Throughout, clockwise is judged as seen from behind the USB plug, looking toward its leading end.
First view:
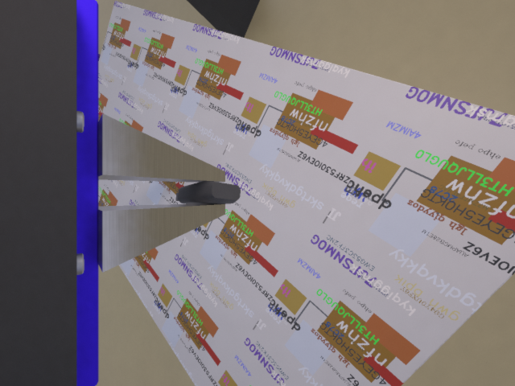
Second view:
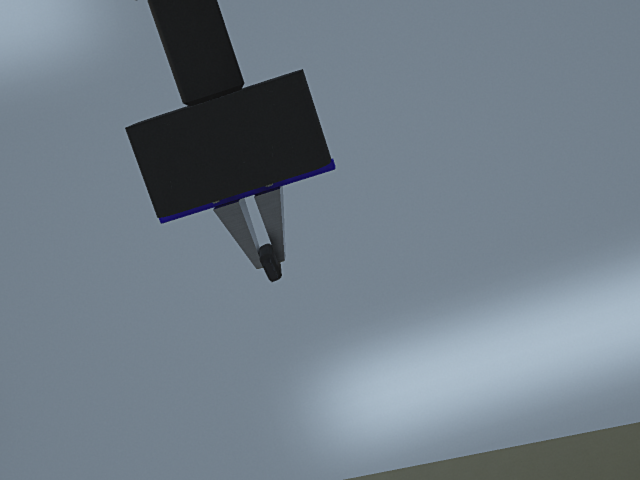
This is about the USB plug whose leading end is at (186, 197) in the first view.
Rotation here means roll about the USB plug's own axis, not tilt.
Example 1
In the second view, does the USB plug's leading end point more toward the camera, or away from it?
toward
